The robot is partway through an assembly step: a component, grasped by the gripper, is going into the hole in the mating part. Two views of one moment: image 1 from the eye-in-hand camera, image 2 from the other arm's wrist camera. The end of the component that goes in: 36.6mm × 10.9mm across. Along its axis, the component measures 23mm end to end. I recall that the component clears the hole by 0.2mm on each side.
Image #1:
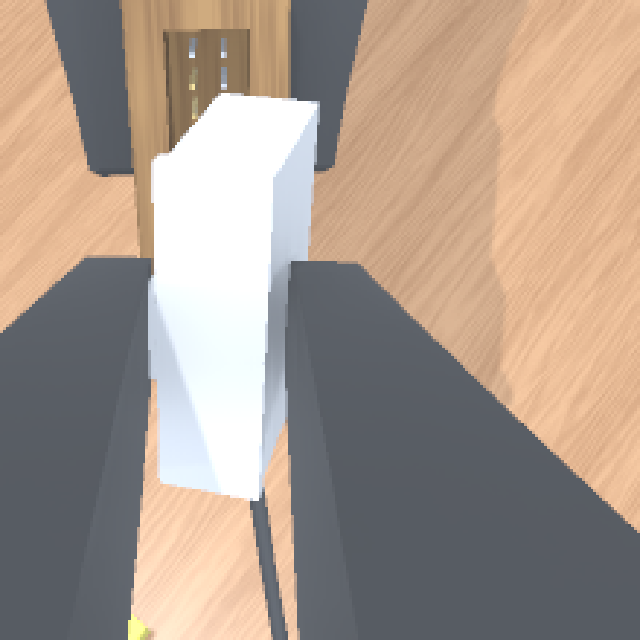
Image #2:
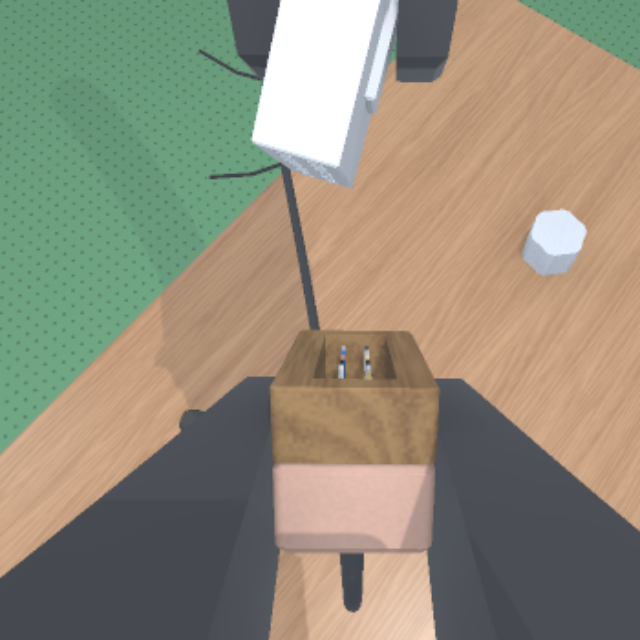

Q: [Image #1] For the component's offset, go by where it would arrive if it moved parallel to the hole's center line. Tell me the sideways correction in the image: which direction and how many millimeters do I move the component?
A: Left, 6.8 mm
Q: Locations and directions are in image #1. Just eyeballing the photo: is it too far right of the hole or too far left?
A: It's too far right.
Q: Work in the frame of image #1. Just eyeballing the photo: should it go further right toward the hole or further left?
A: It should go further left.
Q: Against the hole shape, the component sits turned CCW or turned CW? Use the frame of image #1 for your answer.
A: CW
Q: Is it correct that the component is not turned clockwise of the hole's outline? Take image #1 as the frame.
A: No
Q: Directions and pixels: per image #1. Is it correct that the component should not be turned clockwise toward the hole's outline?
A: Yes
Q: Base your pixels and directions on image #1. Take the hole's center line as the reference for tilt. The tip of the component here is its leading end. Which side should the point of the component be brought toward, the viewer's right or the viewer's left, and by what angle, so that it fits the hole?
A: The viewer's left, 15°
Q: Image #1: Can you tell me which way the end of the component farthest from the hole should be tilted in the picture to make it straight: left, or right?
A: Right
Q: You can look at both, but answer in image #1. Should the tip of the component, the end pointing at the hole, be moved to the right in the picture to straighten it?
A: No
